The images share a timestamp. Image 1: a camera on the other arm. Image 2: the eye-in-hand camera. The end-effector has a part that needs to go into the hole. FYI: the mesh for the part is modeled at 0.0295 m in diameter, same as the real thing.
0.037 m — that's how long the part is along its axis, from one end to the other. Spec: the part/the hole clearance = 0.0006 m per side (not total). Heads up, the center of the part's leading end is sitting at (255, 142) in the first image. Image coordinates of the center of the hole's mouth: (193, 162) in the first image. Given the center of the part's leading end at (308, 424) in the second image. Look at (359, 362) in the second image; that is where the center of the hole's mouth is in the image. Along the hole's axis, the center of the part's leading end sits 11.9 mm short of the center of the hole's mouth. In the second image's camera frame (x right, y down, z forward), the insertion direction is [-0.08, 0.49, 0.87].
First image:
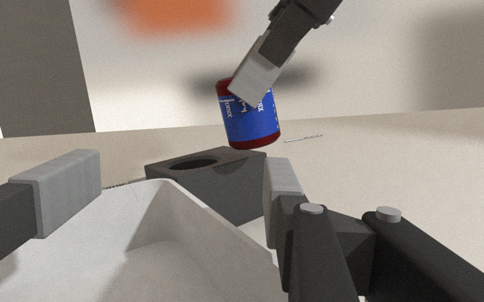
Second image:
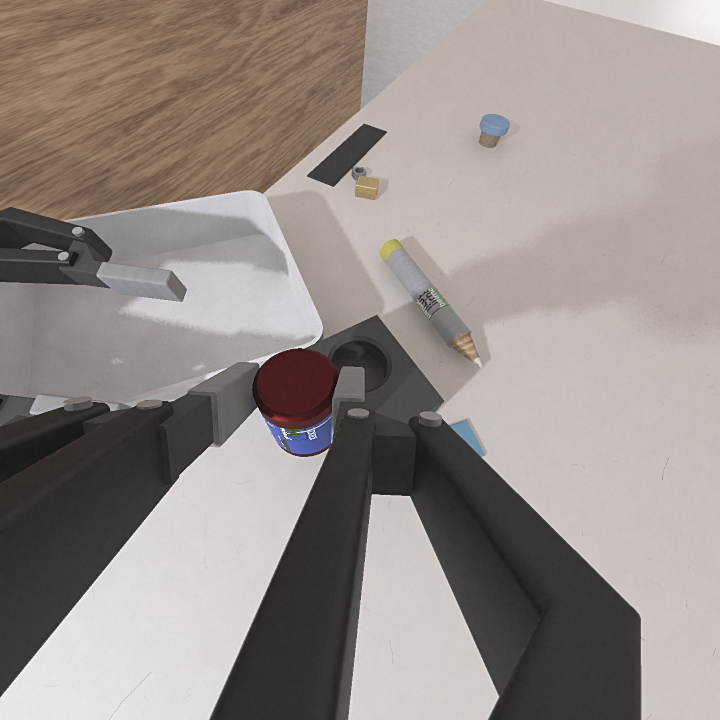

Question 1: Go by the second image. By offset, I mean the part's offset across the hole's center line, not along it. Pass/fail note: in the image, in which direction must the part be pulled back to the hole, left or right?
Right
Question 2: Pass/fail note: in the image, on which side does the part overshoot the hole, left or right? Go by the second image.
Left
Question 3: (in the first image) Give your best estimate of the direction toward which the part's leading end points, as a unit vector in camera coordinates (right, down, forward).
[0.21, 0.94, 0.27]
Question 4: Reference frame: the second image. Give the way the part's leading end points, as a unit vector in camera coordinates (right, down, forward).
[-0.02, 0.58, 0.82]
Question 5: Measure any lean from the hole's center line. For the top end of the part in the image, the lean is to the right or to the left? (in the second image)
left
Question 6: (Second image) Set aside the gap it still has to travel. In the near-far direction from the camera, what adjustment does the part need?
Move it farther from the camera.
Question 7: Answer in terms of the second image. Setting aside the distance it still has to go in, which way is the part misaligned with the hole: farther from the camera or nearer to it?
Nearer
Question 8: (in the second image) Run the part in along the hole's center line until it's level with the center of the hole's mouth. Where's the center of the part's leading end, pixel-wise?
(309, 432)
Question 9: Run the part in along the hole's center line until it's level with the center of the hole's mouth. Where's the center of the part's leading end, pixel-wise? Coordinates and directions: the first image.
(257, 162)
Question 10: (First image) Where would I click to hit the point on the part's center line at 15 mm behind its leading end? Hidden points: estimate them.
(249, 116)
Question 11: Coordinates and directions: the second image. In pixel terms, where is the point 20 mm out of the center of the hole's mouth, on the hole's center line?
(363, 342)
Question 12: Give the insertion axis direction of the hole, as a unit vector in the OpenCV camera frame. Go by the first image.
[0.12, 0.97, 0.20]
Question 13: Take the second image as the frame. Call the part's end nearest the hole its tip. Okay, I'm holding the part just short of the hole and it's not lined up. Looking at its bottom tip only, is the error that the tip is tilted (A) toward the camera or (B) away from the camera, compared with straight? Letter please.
A
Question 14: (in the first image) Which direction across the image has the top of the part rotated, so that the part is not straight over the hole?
Left
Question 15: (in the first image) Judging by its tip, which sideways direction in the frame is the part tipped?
Right
